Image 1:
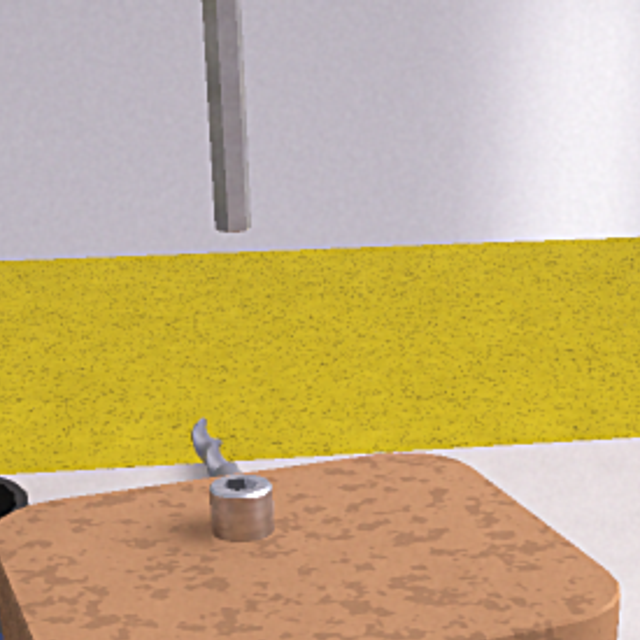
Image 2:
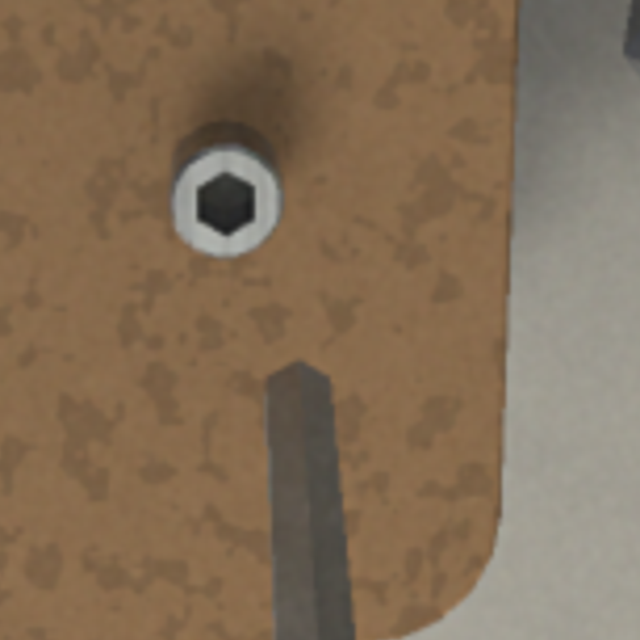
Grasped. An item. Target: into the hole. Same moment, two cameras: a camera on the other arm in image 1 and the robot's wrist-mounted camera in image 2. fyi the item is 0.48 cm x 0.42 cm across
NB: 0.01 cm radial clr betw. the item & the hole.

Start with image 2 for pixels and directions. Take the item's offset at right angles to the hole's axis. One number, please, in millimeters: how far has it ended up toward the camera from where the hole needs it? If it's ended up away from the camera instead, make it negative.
-2.5 mm
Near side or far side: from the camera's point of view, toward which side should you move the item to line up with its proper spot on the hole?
Near side
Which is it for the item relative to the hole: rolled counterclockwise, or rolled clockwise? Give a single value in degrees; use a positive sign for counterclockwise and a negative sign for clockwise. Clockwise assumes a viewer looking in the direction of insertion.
-1.5
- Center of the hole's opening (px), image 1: (240, 484)
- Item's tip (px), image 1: (233, 229)
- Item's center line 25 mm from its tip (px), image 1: (222, 15)
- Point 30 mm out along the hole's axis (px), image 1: (227, 261)
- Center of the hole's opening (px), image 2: (226, 203)
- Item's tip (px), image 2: (297, 393)
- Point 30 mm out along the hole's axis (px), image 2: (233, 344)
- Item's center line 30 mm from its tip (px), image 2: (311, 594)
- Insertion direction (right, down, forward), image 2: [0.00, -0.50, 0.87]
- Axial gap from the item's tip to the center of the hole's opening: 33.0 mm
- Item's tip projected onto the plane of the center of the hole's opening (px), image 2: (281, 231)
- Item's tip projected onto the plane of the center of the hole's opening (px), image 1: (247, 472)
